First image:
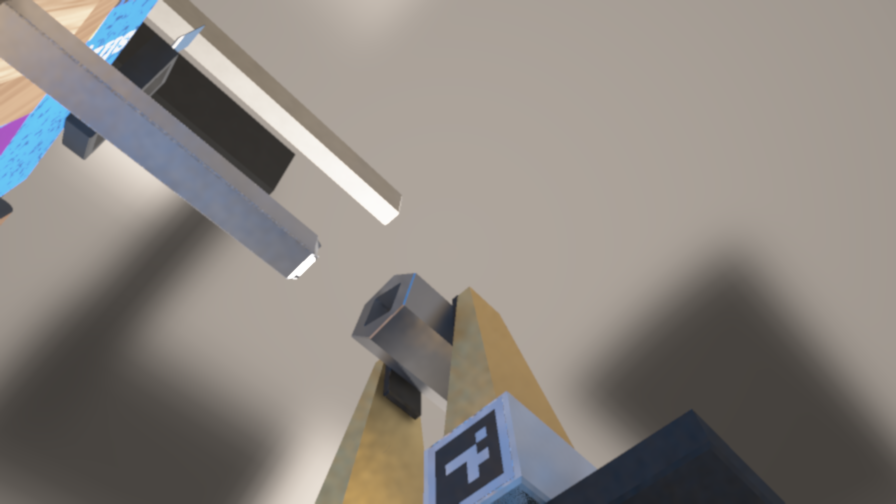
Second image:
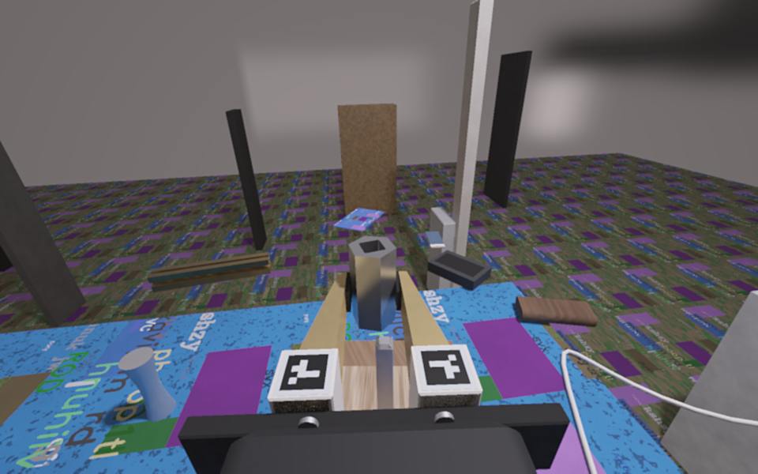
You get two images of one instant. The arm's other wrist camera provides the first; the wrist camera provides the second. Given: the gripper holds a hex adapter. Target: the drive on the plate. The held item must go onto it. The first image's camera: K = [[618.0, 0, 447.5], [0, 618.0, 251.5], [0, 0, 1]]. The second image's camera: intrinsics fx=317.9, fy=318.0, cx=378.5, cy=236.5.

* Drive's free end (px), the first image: [309, 262]
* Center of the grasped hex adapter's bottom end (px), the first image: [382, 304]
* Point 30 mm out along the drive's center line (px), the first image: [402, 336]
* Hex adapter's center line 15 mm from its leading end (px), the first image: [427, 341]
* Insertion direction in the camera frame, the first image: [-0.69, -0.62, -0.37]
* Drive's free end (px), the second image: [384, 340]
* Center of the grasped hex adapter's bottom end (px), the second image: [373, 317]
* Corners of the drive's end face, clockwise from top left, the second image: [377, 334], [391, 334], [391, 345], [376, 345]
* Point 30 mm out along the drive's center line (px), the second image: [383, 294]
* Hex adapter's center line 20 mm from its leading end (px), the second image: [373, 284]
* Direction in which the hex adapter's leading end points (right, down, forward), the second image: [0.01, 0.89, 0.46]
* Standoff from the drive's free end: 18.6 mm
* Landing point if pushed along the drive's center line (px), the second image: [374, 345]
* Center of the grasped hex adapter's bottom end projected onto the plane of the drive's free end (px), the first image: [321, 255]

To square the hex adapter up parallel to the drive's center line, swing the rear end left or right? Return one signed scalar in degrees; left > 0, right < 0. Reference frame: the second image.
1

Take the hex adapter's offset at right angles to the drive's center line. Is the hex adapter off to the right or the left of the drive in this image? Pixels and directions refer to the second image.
The left

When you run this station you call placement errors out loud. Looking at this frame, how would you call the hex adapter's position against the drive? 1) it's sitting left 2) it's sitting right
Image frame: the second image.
1

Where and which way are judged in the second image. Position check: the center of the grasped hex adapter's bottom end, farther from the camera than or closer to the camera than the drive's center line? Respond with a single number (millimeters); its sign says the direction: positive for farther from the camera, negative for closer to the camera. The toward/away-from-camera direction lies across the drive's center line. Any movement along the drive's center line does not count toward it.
-3.3

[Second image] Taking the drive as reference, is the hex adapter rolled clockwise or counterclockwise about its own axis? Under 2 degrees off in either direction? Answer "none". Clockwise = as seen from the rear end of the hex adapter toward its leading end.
Counterclockwise

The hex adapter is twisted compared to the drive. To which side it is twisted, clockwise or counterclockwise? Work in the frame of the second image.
Counterclockwise

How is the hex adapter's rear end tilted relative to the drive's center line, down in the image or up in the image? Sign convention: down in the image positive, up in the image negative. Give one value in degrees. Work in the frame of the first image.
1

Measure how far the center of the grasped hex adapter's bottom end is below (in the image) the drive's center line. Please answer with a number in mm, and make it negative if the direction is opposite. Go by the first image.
-3.0

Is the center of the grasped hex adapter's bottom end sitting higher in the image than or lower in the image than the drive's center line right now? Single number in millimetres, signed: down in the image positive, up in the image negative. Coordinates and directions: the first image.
-3.0
